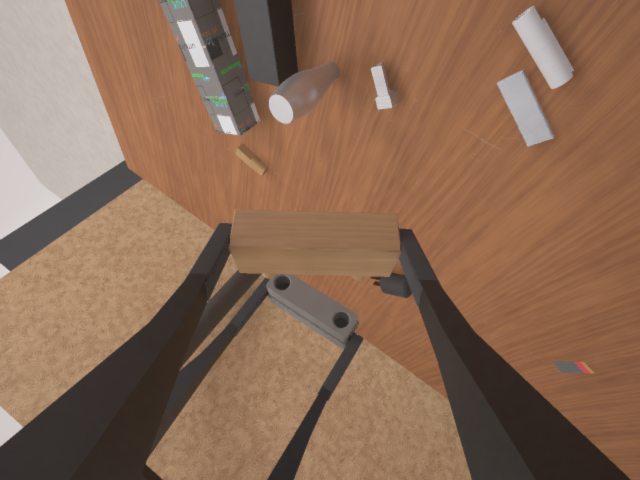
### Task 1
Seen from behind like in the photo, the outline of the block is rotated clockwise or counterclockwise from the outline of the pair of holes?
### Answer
counterclockwise
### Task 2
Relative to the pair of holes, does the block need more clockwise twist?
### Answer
Yes.
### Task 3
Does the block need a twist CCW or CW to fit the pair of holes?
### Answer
It needs a 32° twist CW.
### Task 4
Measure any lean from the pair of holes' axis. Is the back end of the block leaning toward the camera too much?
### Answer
No
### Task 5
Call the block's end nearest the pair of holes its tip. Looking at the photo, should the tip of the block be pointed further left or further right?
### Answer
It should be pointed further right.
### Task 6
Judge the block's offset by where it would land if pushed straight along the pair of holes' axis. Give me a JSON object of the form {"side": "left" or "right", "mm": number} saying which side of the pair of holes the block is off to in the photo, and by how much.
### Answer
{"side": "right", "mm": 3.4}
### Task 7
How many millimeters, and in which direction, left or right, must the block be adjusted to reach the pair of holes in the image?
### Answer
3.4 mm, left
